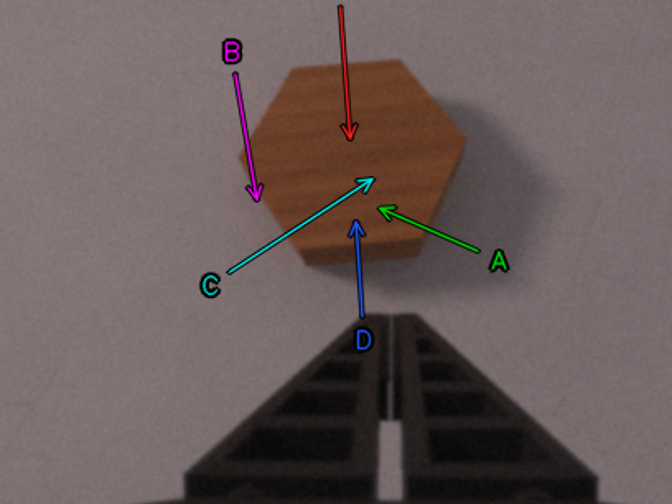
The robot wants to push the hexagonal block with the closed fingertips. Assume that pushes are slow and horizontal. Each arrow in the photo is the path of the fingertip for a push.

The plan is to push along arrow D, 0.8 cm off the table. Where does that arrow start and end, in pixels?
From (362, 316) to (356, 222)

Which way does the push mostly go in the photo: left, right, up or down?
up

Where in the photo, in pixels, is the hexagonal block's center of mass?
(354, 160)

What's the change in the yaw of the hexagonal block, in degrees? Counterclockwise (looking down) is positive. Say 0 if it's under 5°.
0
